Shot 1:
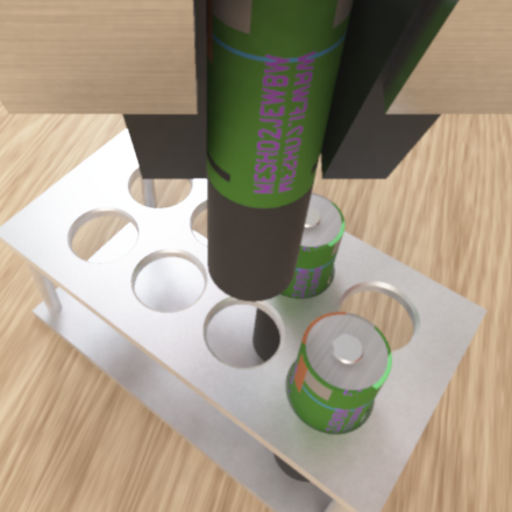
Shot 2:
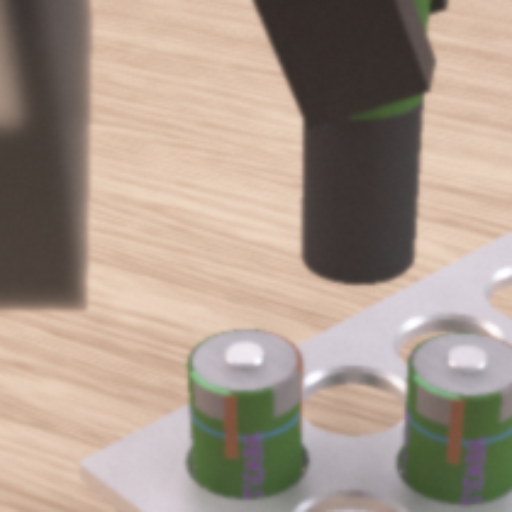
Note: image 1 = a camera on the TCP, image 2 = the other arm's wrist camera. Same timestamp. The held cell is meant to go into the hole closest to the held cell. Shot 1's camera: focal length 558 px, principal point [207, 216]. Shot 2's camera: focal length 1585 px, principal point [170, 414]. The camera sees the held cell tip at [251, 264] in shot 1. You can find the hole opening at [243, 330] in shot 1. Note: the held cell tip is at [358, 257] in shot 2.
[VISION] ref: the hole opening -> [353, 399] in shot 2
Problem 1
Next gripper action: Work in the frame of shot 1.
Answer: It's lined up and straight, so guide it straight in.
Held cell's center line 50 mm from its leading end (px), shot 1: [271, 60]
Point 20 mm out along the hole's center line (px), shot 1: [248, 287]
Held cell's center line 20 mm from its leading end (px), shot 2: [361, 145]
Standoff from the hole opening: 28.7 mm
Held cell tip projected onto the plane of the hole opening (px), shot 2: [354, 399]
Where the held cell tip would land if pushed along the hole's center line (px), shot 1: [243, 329]
